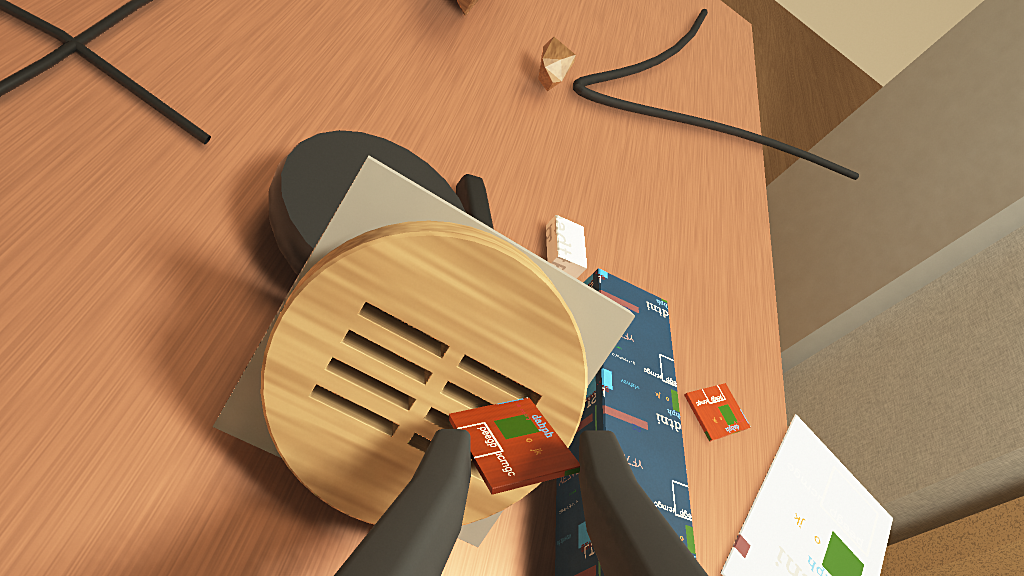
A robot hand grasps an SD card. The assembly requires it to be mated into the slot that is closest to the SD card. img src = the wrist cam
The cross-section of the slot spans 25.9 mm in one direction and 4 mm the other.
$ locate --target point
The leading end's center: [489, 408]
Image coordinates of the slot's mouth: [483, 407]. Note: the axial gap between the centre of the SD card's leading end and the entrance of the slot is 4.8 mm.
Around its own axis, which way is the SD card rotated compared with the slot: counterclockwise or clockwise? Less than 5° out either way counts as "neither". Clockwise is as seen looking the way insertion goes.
counterclockwise
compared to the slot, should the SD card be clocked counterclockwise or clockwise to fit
clockwise
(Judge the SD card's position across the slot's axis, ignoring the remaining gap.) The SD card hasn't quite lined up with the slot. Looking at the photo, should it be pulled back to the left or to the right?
It should be pulled back to the left.
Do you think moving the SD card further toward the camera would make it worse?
Yes
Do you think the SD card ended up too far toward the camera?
Yes
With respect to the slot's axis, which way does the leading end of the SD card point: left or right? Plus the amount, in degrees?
14° left
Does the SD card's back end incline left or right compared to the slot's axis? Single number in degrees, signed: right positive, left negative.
14
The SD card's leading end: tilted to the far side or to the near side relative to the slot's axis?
near side
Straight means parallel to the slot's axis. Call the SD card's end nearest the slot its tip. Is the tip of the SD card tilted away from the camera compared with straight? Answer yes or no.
no
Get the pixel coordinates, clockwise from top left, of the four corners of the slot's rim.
[447, 381], [524, 421], [517, 432], [440, 392]
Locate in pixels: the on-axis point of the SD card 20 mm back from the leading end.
[518, 450]
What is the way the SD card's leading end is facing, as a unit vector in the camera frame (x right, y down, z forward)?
[-0.40, -0.42, 0.82]
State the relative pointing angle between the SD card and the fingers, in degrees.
29
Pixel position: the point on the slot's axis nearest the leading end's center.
[484, 414]
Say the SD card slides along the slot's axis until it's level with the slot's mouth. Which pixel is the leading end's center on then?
[487, 400]
